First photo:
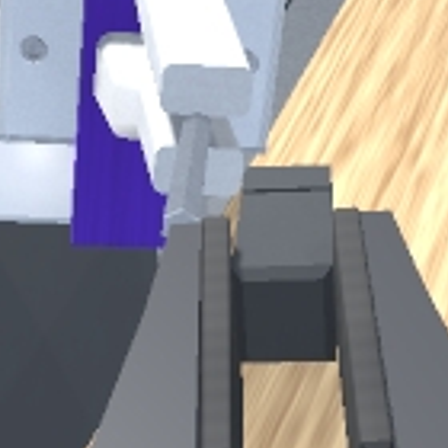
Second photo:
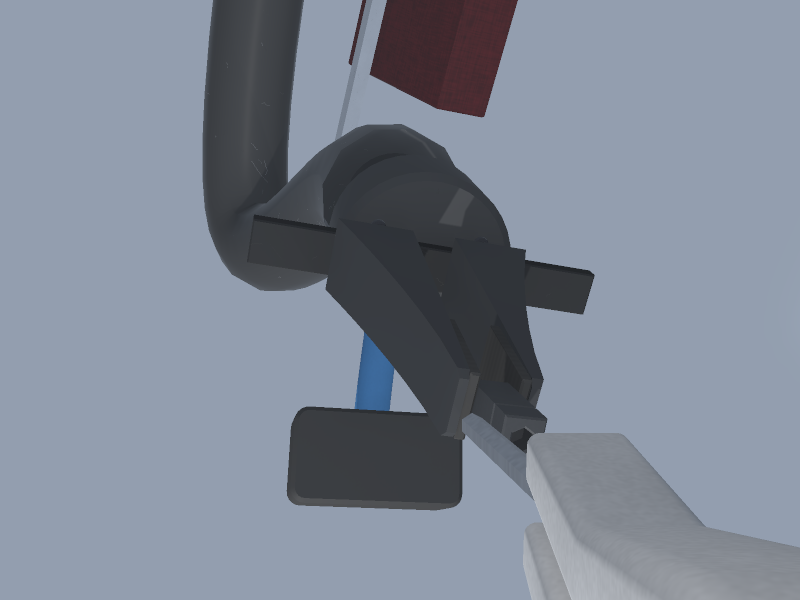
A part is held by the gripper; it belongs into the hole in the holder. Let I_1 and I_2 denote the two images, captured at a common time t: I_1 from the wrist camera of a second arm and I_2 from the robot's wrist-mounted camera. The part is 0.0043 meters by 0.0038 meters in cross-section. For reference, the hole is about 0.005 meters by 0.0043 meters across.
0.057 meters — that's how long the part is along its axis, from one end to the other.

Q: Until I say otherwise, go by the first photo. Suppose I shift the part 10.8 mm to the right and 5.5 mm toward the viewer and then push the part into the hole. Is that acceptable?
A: Not yet. Swing the part's tail end 7° toward the viewer, pivoting on its tip. Turn it 10° clockwise, as seen from its tail end. Then make that move, and push it straight in.
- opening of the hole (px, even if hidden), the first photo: (290, 207)
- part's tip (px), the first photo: (180, 228)
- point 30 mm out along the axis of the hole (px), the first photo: (295, 107)
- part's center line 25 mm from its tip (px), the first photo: (190, 167)
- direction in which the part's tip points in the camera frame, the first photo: [0.00, 0.36, -0.93]
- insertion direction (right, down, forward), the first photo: [-0.04, 0.47, -0.88]
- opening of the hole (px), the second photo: (522, 440)
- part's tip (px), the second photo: (471, 424)
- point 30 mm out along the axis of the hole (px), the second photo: (590, 513)
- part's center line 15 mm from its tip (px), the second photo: (495, 445)
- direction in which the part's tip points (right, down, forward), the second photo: [-0.17, -0.08, 0.98]
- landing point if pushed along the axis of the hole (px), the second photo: (466, 418)
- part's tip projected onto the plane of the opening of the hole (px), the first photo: (177, 241)

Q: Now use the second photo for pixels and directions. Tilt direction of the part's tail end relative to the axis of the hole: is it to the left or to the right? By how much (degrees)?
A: left, 2°

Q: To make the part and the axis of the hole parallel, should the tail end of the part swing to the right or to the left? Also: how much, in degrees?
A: right, 2°
